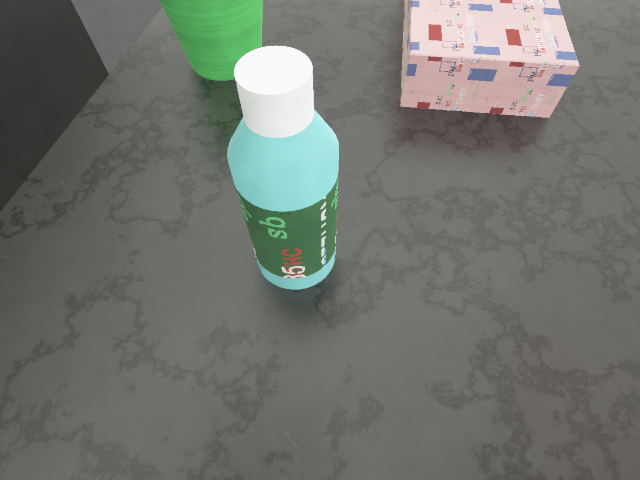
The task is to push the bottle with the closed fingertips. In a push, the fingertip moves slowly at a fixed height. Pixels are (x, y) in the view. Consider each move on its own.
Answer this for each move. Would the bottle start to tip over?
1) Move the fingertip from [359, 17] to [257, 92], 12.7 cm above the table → Yes
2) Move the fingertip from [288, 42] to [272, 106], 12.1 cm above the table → Yes
